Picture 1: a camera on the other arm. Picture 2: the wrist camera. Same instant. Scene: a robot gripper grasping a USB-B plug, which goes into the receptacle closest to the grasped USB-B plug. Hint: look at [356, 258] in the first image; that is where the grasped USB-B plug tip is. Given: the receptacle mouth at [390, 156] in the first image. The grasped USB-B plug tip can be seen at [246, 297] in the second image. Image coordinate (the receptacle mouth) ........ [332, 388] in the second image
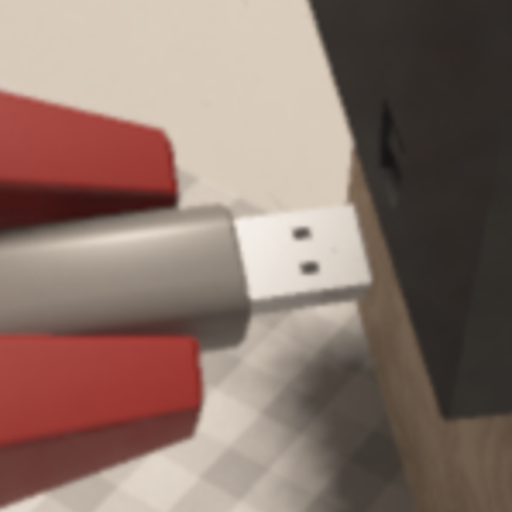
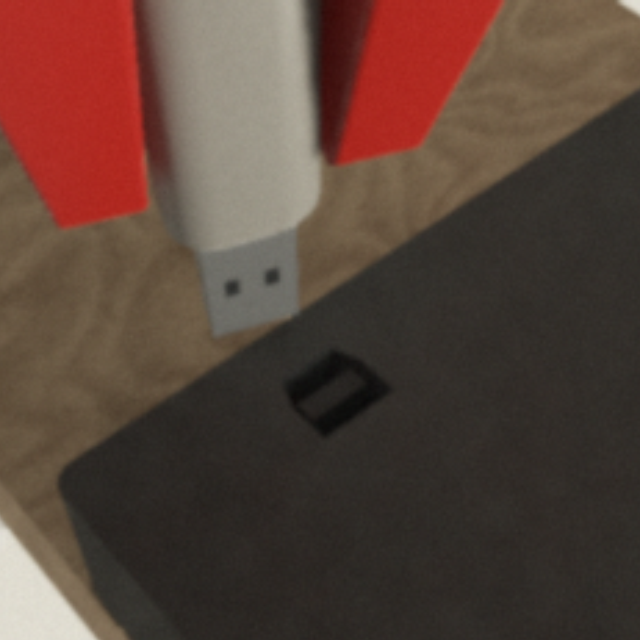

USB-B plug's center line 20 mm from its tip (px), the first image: [150, 286]
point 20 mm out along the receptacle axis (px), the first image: [169, 172]
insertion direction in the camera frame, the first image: [0.99, -0.09, 0.14]
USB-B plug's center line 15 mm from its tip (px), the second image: [232, 160]
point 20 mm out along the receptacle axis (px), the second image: [352, 200]
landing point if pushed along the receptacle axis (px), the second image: [246, 314]
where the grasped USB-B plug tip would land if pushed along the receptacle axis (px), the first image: [378, 256]

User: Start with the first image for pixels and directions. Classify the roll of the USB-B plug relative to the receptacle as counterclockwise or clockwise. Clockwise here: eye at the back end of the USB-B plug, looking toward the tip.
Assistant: clockwise

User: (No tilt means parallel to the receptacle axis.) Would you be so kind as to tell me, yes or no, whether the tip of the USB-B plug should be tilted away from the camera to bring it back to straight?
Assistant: No

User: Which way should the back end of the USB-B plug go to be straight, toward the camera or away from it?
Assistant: Away from the camera, by 4°.

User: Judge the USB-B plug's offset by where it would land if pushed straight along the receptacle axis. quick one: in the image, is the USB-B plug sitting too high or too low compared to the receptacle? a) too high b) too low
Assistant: b

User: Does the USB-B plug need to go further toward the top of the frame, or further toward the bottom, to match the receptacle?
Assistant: Further toward the top

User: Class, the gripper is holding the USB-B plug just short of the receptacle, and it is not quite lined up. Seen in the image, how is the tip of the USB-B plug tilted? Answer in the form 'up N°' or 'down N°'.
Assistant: up 3°

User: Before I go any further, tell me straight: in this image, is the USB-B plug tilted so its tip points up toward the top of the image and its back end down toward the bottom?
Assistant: Yes

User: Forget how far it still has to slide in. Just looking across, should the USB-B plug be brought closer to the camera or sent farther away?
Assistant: closer

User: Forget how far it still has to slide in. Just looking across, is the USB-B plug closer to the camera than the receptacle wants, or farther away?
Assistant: farther away
